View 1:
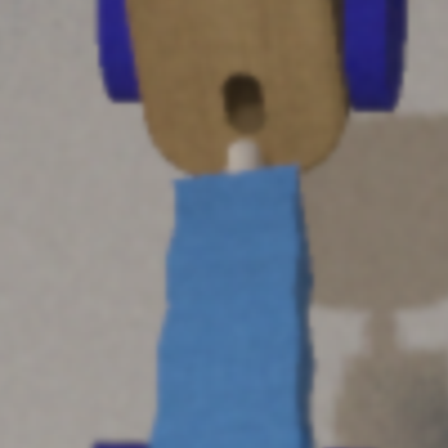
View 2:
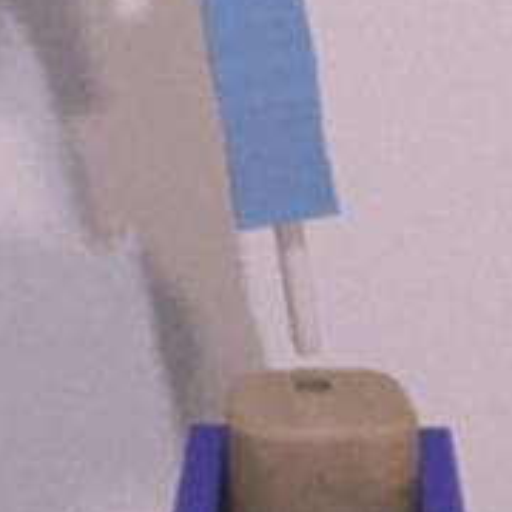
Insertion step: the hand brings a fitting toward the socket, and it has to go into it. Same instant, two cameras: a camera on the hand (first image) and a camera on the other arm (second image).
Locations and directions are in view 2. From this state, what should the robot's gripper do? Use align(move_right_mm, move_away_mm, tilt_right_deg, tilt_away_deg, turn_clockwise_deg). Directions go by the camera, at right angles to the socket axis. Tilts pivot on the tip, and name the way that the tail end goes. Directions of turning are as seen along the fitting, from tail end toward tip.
align(0.3, -3.9, 8, 3, 0)
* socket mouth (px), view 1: (244, 103)
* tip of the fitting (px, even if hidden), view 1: (246, 162)
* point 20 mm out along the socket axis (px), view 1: (197, 222)
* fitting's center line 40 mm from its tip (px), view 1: (237, 412)
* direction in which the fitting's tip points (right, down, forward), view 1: [-0.01, -0.36, 0.93]
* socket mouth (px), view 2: (312, 385)
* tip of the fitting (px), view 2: (308, 350)
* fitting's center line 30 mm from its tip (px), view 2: (253, 14)
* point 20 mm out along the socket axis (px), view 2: (310, 154)
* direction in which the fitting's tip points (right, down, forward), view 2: [0.15, 0.97, 0.18]
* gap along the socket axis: 2 mm
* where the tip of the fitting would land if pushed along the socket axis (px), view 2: (308, 373)
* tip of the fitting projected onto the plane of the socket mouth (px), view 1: (250, 150)

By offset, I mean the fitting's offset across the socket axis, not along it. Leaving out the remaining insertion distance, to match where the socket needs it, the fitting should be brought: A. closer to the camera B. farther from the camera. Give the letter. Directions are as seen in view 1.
A

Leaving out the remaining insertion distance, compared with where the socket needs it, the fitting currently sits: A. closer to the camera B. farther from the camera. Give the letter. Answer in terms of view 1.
B
